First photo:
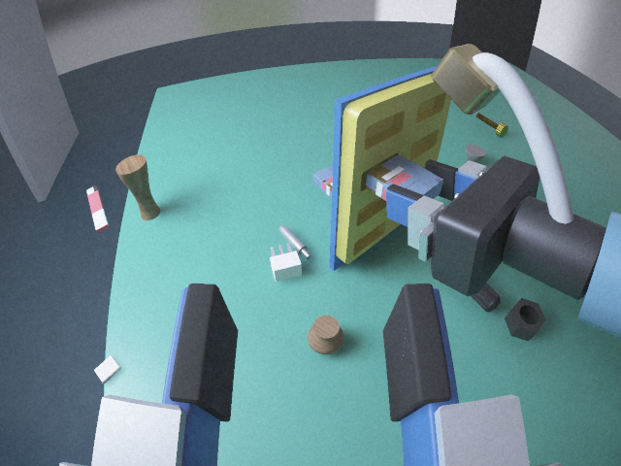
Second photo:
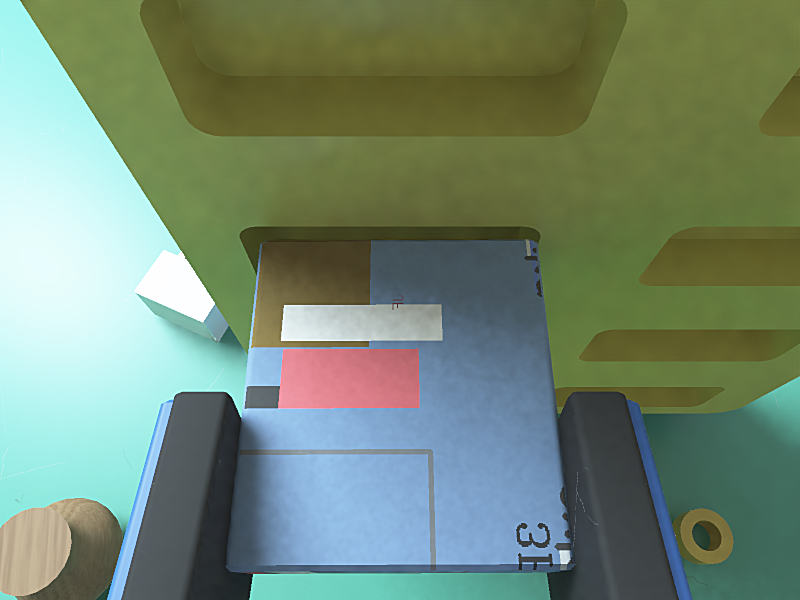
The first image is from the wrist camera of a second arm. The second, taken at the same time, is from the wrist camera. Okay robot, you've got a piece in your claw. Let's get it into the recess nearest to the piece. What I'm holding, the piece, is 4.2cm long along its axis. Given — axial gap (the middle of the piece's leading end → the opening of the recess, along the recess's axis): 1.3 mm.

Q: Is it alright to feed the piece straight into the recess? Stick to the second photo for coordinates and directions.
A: Yes. It's lined up and straight, so push it straight in.

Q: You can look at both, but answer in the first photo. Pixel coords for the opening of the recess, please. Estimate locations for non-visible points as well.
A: (380, 171)

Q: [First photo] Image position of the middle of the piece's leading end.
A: (382, 170)

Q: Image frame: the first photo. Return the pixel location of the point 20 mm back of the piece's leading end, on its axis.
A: (403, 182)

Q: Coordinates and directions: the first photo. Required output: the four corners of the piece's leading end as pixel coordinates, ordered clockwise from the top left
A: (366, 173), (398, 154), (396, 167), (365, 187)

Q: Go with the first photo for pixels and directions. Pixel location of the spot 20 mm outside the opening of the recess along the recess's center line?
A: (400, 184)

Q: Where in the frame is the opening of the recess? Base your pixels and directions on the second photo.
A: (390, 258)

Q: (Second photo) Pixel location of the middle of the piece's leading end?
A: (399, 262)

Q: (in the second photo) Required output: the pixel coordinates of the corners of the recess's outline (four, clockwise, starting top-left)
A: (234, 226), (544, 226), (521, 285), (261, 285)

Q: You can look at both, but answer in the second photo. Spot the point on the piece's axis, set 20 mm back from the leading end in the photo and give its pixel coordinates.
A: (399, 392)

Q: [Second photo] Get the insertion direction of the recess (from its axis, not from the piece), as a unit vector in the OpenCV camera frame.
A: [0.00, -0.90, 0.43]

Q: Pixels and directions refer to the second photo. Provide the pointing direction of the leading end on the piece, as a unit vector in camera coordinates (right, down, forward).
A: [0.00, -0.90, 0.43]

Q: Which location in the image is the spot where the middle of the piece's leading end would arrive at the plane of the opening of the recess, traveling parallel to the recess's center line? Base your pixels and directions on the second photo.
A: (399, 254)

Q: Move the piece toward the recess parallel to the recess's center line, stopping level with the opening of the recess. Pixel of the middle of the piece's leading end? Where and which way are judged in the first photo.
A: (381, 169)

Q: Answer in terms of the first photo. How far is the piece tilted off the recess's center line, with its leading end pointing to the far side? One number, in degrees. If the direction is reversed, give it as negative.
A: 0
